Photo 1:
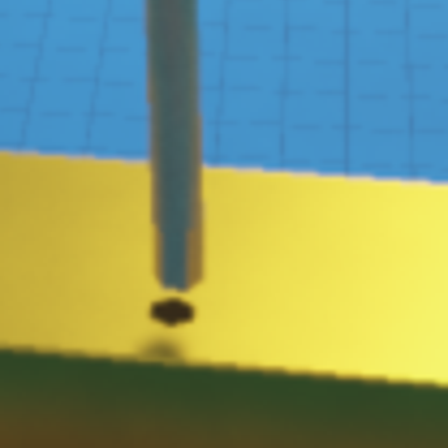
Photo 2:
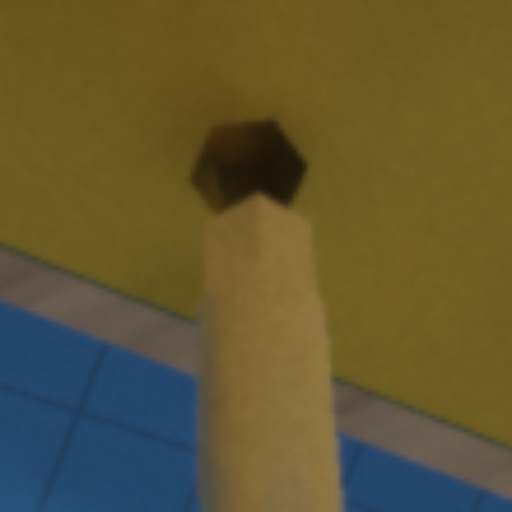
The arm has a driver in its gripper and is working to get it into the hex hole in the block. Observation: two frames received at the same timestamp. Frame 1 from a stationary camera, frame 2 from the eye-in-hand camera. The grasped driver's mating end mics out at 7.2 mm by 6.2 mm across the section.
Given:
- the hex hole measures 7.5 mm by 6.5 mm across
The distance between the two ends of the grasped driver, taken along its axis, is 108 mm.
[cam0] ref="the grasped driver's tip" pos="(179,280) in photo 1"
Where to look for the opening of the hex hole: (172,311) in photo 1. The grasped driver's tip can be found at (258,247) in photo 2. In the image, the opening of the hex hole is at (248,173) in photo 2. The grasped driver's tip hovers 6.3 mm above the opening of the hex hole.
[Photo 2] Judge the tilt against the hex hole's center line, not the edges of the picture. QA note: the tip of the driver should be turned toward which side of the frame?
Left

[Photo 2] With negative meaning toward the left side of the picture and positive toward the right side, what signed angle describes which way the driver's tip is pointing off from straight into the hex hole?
+2°

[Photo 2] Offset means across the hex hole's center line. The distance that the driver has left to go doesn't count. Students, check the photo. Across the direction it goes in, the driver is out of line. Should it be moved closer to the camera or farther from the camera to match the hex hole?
Closer

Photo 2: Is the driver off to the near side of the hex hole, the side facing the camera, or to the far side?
far

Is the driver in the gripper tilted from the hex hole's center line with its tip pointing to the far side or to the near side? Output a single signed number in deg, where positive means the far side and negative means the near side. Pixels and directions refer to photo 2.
+1
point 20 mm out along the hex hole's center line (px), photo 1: (174,186)
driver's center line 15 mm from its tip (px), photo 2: (263,362)
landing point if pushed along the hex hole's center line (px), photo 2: (252,202)
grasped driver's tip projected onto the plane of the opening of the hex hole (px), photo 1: (178,319)

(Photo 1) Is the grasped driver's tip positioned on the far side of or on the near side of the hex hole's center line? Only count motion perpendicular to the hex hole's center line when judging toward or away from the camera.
near side

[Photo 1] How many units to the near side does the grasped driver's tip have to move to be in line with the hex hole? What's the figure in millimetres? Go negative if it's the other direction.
-1.7
